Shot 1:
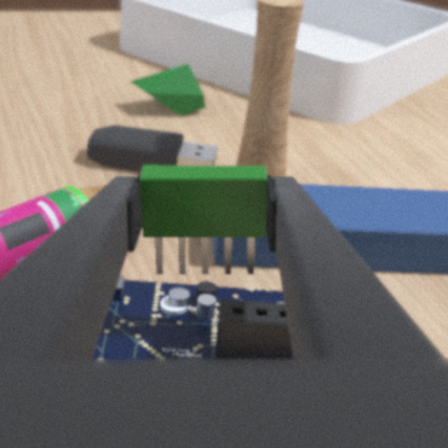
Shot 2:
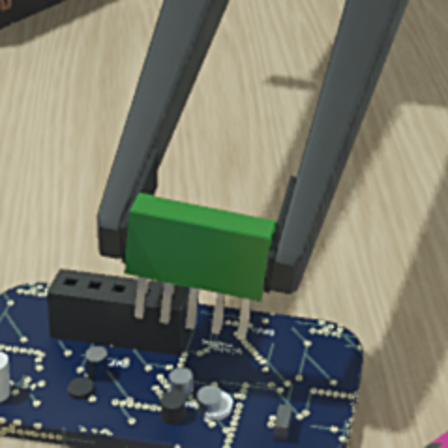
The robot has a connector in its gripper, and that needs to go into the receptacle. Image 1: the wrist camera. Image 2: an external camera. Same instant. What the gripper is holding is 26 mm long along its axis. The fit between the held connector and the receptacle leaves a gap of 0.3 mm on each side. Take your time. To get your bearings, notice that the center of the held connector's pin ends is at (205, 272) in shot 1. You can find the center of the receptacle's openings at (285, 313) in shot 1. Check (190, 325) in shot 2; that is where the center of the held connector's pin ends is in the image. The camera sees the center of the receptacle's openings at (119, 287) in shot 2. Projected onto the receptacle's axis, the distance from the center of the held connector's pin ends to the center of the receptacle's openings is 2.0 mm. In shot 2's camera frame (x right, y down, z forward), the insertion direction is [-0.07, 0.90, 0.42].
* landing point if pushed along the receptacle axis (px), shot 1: (204, 280)
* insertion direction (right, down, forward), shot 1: [-0.09, 0.91, 0.41]
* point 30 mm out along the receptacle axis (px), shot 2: (115, 163)
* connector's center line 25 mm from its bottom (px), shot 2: (203, 218)
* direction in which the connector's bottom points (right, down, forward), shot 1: [-0.01, 0.90, 0.44]

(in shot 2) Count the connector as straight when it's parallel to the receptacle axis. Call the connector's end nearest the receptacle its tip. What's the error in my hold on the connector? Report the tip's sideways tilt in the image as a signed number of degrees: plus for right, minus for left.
-5°

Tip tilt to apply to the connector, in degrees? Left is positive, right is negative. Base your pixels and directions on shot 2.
-5°
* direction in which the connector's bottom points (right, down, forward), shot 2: [-0.16, 0.90, 0.39]

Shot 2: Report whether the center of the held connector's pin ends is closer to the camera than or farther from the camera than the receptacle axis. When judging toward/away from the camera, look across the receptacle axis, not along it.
closer

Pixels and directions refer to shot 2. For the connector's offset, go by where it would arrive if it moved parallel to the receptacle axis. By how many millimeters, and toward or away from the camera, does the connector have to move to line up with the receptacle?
15.1 mm away from the camera.

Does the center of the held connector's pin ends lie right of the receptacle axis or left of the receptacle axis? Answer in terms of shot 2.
right
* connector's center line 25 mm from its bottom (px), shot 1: (204, 175)
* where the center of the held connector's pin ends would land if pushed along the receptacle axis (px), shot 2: (190, 333)
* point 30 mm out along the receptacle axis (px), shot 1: (302, 190)

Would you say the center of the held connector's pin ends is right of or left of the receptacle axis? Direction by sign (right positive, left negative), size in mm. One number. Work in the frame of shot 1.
-18.4
